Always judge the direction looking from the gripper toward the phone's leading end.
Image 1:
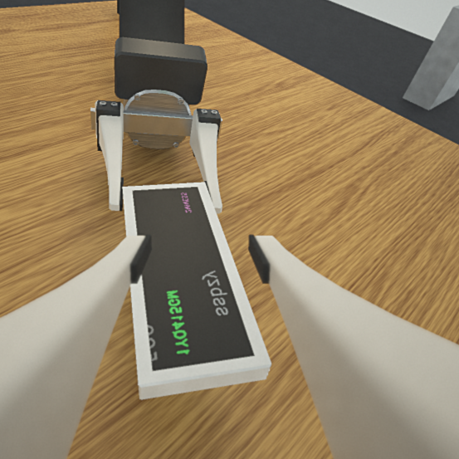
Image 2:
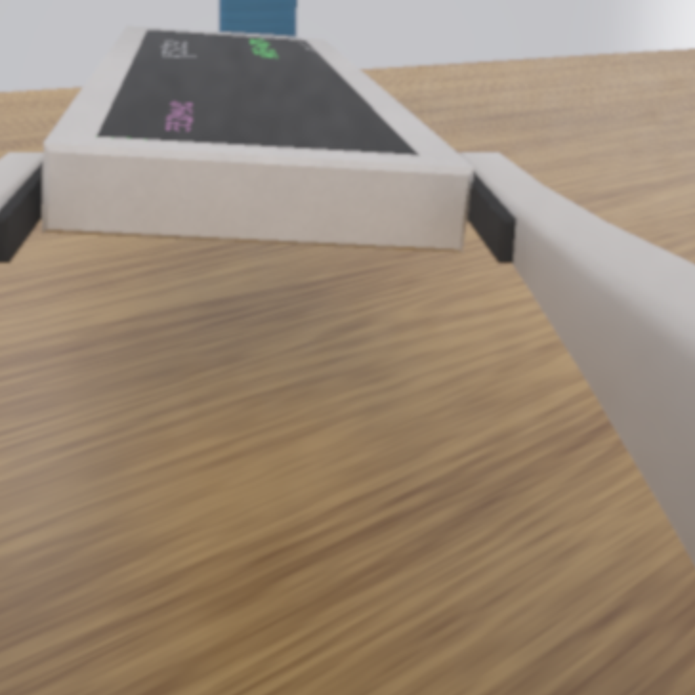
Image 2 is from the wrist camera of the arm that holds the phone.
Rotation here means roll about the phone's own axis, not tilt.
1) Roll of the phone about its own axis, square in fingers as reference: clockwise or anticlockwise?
Clockwise
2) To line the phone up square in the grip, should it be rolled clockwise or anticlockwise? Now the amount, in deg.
Anticlockwise, 4°
